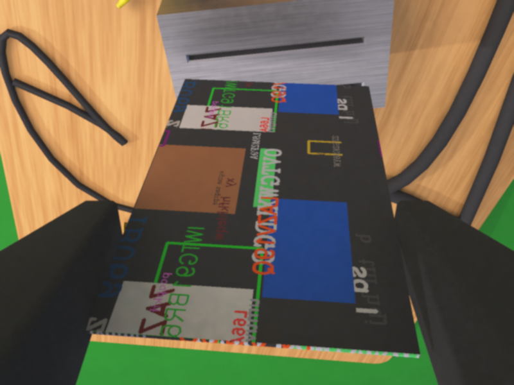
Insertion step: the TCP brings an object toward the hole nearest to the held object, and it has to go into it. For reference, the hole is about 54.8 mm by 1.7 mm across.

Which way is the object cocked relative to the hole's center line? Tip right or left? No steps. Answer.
right

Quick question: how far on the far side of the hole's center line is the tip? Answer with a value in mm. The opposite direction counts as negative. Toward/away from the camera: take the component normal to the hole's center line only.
3.9

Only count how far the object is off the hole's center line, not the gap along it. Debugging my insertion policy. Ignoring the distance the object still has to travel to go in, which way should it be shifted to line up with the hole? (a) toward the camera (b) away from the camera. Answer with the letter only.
a

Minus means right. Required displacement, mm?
-1.0 mm

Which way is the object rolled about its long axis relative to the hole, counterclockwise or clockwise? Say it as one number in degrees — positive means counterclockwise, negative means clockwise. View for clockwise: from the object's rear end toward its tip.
-6

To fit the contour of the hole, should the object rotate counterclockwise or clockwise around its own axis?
counterclockwise
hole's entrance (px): [275, 50]
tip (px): [275, 83]
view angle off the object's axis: 29°
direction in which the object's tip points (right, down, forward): [0.08, -0.66, 0.75]
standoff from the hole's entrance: 14.1 mm
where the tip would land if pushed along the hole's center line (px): [273, 61]
